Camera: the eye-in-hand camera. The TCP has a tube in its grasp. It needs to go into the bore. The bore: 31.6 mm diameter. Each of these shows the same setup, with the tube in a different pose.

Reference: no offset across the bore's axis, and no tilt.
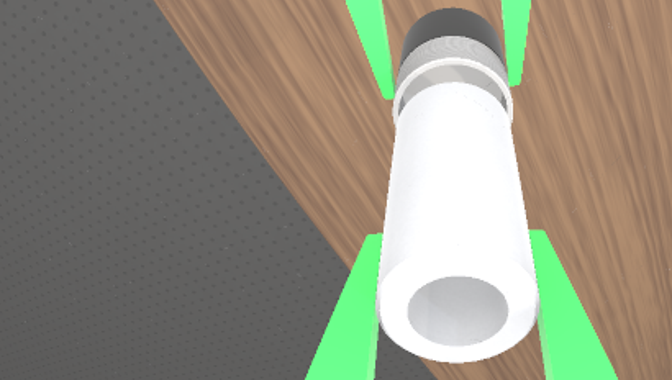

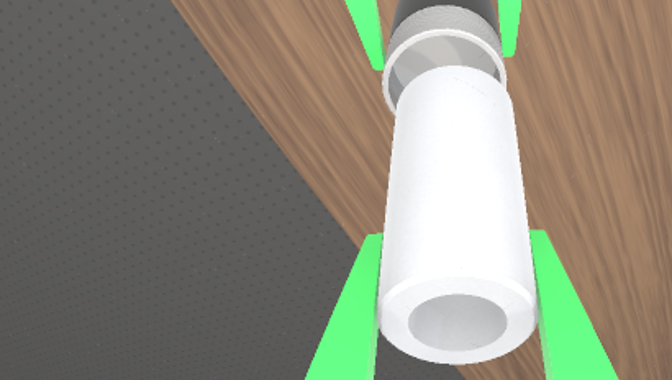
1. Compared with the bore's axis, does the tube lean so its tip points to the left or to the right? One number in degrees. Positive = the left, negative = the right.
-0.2
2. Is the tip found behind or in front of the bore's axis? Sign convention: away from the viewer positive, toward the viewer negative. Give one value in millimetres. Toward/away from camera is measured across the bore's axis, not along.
+2.6
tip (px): (454, 115)
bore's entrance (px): (444, 86)
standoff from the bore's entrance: 11.2 mm

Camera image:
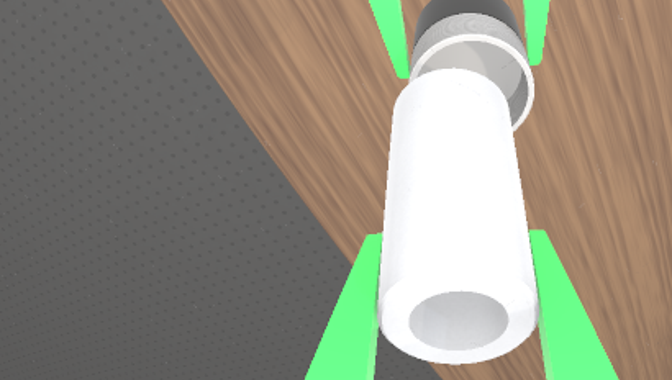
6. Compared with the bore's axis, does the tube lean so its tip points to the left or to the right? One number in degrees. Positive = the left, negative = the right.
+0.3
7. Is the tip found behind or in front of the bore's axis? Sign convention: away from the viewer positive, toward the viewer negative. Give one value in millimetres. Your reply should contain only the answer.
+3.5
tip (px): (451, 118)
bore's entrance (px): (471, 93)
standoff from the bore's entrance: 7.4 mm
